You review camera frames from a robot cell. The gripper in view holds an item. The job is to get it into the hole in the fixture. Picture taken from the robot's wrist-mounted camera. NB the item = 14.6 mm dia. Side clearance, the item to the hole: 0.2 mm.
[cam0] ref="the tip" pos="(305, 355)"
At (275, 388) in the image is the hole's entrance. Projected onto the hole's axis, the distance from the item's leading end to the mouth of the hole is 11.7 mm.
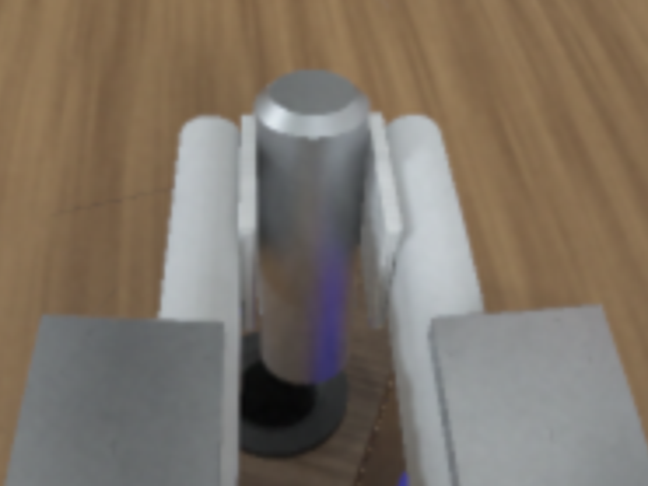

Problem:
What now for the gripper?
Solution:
Swing the item's rear end 8.0° closer to the camera, pivoting on its tip. Shift the item 5 mm left. Then slide it straight in.
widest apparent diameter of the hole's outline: 85 px
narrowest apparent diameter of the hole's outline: 72 px
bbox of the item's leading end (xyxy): [272, 331, 338, 381]
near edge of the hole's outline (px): (274, 425)
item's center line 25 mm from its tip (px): (308, 248)
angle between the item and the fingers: 96.0°
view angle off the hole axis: 28.2°
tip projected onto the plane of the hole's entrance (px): (303, 388)
